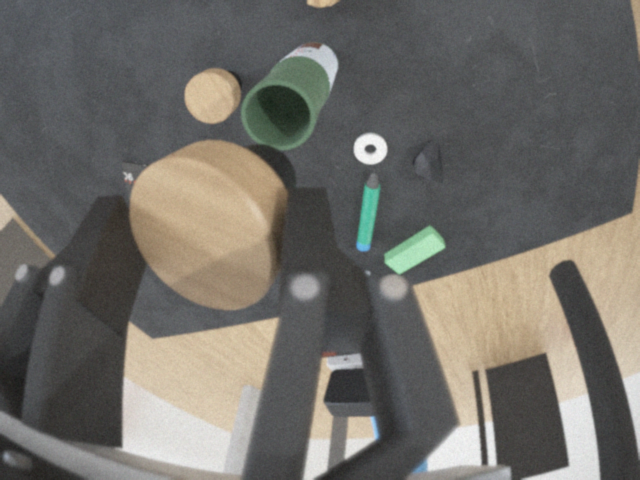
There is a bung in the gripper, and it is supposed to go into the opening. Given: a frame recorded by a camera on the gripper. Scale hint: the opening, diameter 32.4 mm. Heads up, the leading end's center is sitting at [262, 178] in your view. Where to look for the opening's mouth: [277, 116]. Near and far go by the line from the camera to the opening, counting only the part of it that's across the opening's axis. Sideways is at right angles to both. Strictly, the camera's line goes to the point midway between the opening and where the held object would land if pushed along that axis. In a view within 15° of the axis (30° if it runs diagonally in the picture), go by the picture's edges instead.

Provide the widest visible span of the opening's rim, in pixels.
66 px

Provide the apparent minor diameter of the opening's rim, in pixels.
60 px

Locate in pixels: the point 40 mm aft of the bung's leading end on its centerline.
[205, 231]

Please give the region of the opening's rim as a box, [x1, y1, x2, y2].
[245, 85, 310, 146]

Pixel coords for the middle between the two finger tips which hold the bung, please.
[207, 222]

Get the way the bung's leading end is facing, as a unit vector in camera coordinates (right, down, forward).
[0.23, -0.51, 0.83]

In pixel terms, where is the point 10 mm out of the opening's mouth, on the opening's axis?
[272, 124]

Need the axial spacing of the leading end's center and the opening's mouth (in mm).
45.7 mm

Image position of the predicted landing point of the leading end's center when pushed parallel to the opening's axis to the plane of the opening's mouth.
[287, 129]

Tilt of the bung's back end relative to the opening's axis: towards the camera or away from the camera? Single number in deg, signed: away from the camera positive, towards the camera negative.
-5.5

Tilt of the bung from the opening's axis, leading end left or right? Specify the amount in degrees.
right, 11.3°

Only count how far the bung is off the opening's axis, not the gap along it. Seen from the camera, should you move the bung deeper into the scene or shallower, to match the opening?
Shallower

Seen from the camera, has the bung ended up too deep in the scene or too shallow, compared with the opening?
Too deep
